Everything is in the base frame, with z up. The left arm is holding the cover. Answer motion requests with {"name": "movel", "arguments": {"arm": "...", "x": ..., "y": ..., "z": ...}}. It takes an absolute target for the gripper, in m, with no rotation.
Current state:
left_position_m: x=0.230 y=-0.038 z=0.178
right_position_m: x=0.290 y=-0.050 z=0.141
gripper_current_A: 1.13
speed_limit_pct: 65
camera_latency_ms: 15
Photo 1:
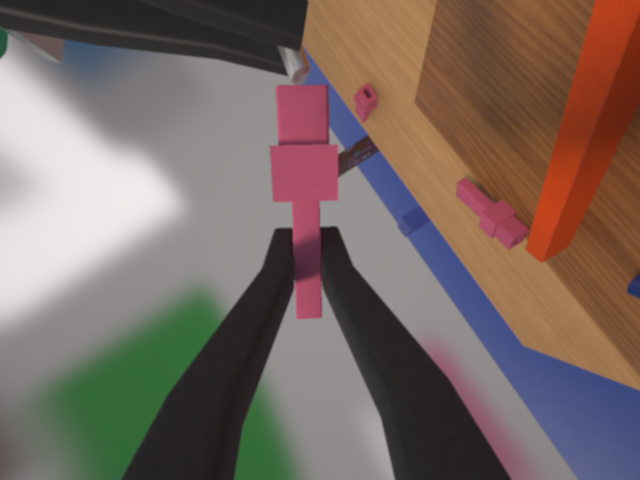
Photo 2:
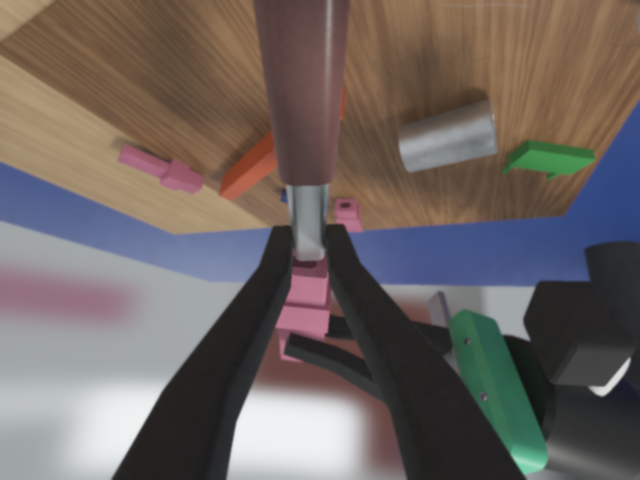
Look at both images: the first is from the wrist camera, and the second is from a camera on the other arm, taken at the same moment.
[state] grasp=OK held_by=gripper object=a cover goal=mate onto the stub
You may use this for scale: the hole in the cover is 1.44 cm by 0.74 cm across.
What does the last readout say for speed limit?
65%
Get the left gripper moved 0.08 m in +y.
{"name": "movel", "arguments": {"arm": "left", "x": 0.230, "y": 0.042, "z": 0.178}}
